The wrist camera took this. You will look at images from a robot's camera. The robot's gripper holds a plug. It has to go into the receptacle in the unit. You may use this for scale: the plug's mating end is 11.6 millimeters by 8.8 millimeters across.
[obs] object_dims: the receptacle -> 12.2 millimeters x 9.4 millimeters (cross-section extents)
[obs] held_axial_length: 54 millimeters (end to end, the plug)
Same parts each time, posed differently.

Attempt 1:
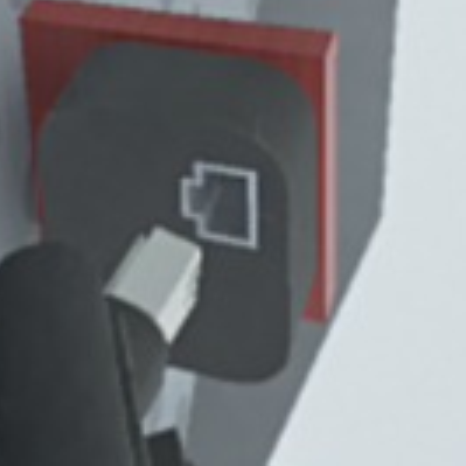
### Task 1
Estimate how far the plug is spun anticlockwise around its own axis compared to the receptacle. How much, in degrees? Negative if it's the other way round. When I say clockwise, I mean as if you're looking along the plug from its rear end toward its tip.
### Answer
-10
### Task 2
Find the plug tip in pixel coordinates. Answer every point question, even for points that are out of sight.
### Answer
(175, 263)
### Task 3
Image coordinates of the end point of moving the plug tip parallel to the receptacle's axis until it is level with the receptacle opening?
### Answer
(210, 182)

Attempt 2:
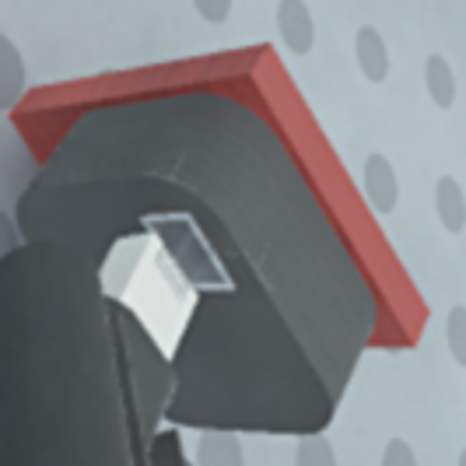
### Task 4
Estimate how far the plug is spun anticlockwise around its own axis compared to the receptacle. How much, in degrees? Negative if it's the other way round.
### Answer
2
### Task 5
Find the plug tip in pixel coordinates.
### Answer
(157, 266)
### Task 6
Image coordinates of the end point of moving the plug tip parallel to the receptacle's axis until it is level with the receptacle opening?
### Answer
(179, 230)
